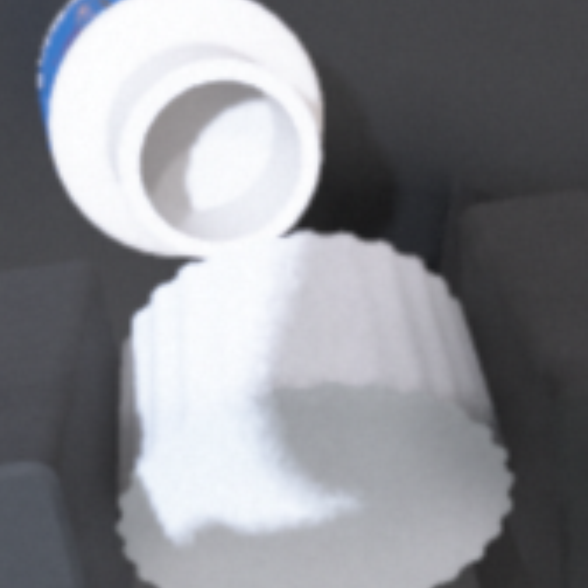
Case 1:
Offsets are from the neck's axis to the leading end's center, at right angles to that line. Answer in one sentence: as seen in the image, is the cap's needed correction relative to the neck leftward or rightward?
Its needed correction is rightward.
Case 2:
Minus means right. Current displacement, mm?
1.7 mm
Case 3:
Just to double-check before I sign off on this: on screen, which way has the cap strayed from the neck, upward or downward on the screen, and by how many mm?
Downward, 7.9 mm
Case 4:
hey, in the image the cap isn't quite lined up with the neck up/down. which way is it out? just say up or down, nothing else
down
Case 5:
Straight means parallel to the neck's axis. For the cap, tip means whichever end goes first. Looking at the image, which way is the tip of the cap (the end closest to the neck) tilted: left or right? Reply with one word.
right
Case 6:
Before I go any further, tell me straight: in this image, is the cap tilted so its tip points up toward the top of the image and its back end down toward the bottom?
Yes
